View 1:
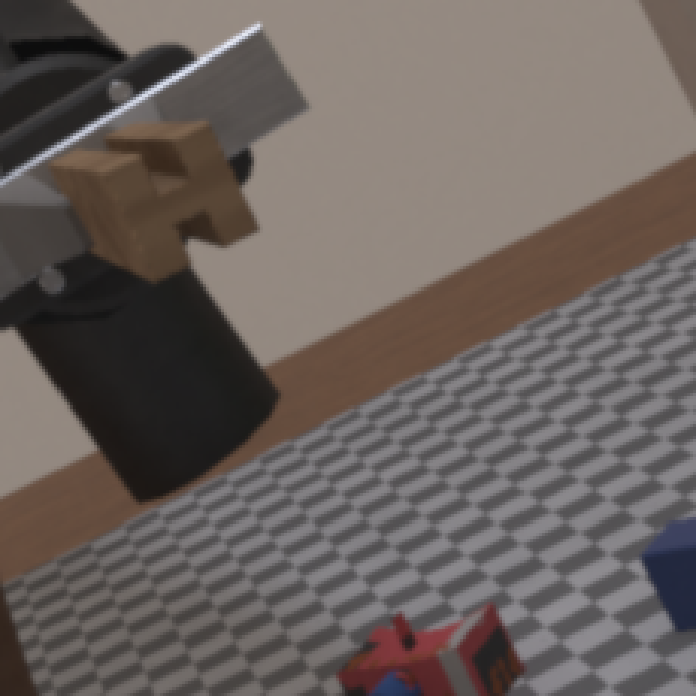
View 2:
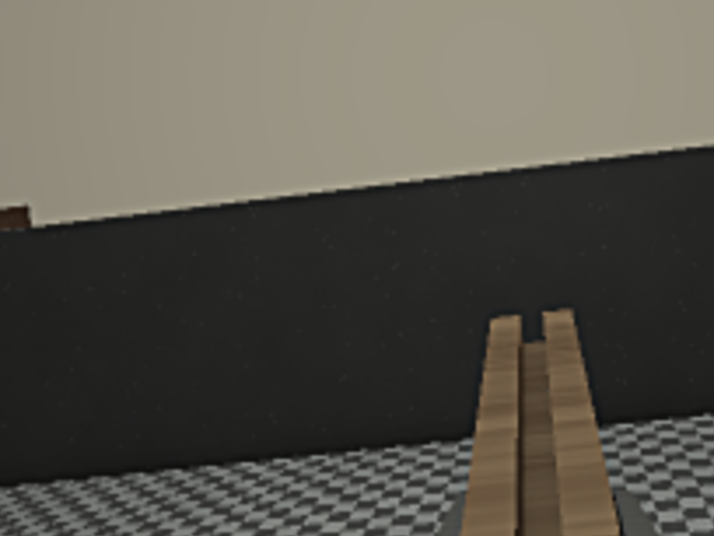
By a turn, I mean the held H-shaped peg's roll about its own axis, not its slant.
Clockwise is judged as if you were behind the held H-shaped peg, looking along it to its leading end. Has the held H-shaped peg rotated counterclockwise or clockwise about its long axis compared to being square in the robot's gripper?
counterclockwise
